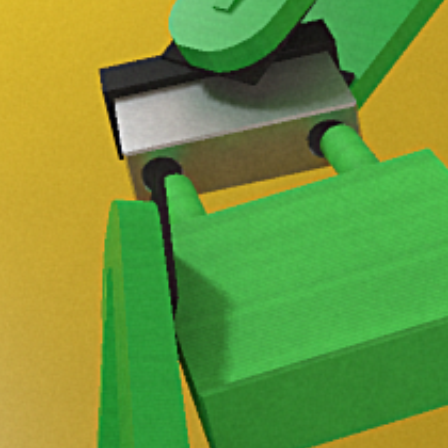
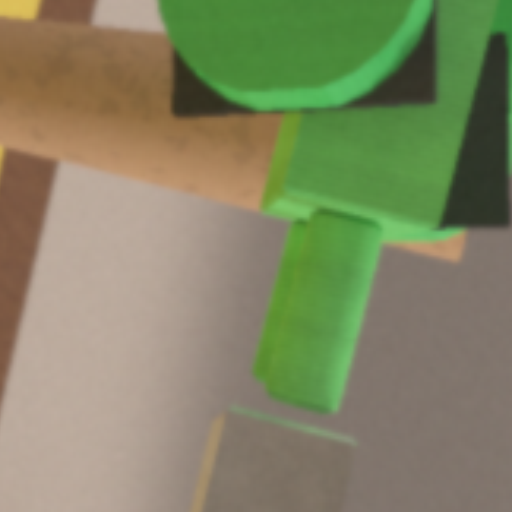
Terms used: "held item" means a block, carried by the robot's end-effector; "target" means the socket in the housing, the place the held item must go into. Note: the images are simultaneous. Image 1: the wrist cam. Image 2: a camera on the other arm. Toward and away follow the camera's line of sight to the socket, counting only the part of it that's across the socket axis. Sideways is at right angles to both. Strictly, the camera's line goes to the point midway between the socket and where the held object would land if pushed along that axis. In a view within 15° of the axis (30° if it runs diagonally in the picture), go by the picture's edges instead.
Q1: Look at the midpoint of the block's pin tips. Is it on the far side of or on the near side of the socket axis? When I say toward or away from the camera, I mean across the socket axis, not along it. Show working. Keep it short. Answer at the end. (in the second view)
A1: The second view: leading end at (288, 395), socket at (277, 427)
The first view: leading end at (255, 165), socket at (245, 157)
Let g be the gap along the axis, d the offset away from the second view's camera, and s the offset to the right in the second view
s ≈ 0.3 mm
In the second view it looks 2.8 mm out along the axis: 1.0 g - 0.04 d = 2.8
In the first view it looks 1.1 mm across the axis (right is positive): -0.99 d + 0.17 s = 1.1
Solving: g = 2.8 mm, d = -1.1 mm
Final answer: Near side
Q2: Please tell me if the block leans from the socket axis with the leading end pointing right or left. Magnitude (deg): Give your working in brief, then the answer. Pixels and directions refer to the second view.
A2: Leading end at (288, 395)
20 mm back along its center line: (350, 162)
If it were straight, that would be at (344, 164)
The difference has a component of 4.8 px right
At about 12.64 px/mm, that's 4.8 / 12.64 = 0.4 mm
Its rear end leans asin(0.4 / 20) = 1° that way, so its leading end points left
Final answer: Left, 1 degree
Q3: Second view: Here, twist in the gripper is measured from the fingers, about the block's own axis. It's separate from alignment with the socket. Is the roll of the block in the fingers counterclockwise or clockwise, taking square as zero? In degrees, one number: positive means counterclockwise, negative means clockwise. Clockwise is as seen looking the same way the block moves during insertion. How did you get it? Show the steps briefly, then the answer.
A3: Across its leading end, its midline runs from (256, 386) to (321, 404)
Square in the fingers, that would run from (258, 386) to (320, 405)
So it's rolled about 19° counterclockwise
Final answer: 19
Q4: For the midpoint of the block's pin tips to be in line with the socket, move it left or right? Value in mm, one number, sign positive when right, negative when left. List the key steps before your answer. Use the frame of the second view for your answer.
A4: Leading end at (288, 395), socket at (277, 427)
Gap along the axis ≈ 2.7 mm
Pushed straight in, it lands at (281, 428)
Its miss has a component of 4.0 px right
Scale that way ≈ 12.75 px/mm
Offset = 4.0 / 12.75 = 0.3 mm
Final answer: -0.3
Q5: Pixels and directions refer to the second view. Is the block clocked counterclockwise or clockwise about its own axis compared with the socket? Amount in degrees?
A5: Counterclockwise, 1 degree
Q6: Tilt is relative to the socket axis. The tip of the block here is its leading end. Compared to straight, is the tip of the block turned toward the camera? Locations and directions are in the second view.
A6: No
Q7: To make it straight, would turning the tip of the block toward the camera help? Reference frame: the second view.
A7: Yes
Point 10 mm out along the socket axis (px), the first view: (259, 198)
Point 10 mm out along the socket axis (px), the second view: (305, 311)
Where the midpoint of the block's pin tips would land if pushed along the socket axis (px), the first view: (252, 154)
